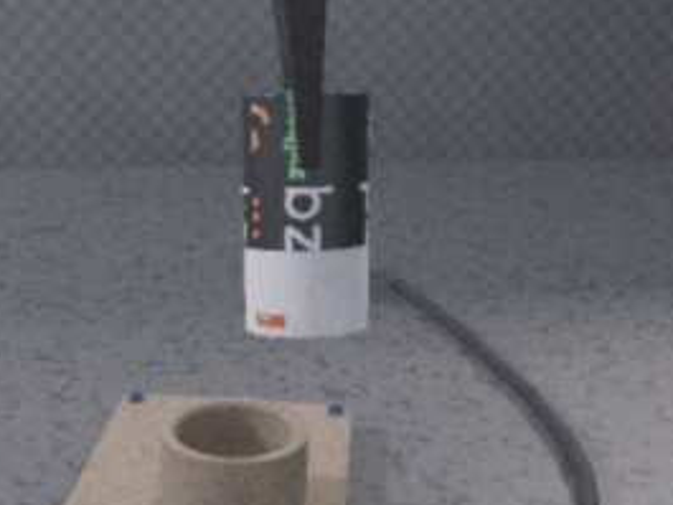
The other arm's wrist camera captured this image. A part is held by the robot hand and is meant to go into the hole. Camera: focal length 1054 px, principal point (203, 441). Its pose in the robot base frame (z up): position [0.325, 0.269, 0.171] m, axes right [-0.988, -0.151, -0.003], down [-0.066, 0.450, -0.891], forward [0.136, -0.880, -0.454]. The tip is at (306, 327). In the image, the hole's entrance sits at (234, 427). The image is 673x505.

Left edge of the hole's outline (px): (175, 426)
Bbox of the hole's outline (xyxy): [175, 402, 294, 455]
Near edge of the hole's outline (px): (231, 455)
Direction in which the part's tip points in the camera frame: [0.04, 0.96, 0.28]
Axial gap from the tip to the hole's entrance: 31.3 mm
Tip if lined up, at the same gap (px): (235, 326)
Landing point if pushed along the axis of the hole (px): (302, 429)
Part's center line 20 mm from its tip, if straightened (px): (309, 257)
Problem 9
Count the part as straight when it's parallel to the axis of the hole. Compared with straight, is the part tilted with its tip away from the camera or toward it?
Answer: It's tilted with its tip toward the camera.
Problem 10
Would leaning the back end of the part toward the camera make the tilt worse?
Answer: No
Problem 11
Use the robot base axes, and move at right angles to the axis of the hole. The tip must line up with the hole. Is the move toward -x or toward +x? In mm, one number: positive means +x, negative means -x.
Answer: 19.4
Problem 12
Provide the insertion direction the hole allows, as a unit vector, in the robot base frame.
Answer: [0.00, 0.00, -1.00]
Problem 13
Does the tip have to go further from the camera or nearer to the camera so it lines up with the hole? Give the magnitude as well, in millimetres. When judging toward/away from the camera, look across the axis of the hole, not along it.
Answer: 0.1 mm further
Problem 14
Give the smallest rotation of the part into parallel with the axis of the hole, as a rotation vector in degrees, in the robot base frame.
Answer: [-10, -4, 0]
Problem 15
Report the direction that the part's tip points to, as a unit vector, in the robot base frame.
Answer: [-0.06, 0.18, -0.98]
